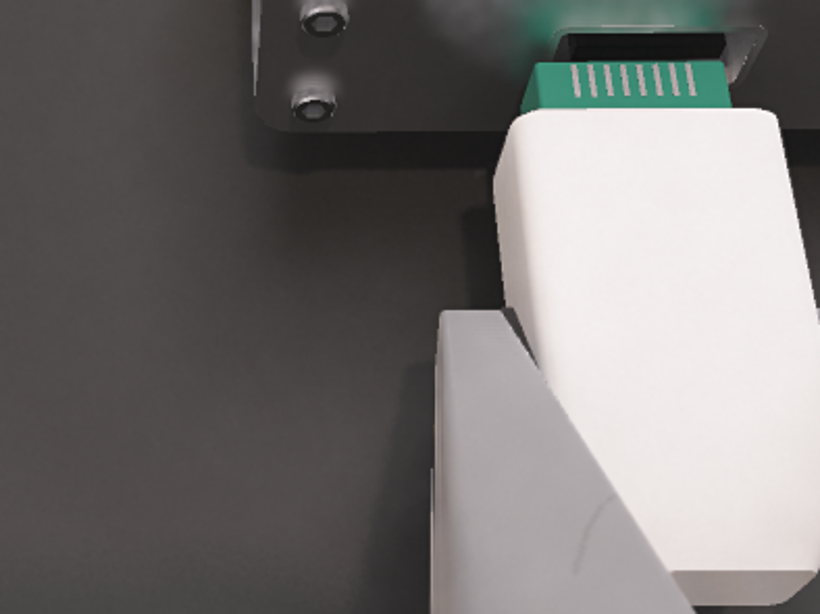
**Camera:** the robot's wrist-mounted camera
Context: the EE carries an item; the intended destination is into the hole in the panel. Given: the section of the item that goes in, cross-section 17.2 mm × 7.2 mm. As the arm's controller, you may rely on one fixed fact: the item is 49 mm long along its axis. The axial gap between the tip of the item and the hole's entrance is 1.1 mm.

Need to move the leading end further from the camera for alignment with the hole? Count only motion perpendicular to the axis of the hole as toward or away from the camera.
No

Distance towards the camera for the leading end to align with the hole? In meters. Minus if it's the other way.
0.0013

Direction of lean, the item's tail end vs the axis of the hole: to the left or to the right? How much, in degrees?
0°

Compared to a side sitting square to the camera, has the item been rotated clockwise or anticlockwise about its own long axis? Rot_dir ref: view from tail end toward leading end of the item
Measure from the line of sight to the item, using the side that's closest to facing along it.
Clockwise
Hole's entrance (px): (649, 59)
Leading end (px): (619, 84)
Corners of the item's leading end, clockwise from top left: (534, 60), (724, 59), (700, 106), (519, 107)
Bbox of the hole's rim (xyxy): [543, 31, 760, 85]
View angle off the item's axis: 55°
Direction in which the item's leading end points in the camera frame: [-0.01, -0.90, 0.43]
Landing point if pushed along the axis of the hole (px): (618, 74)
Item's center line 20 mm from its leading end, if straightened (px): (649, 272)
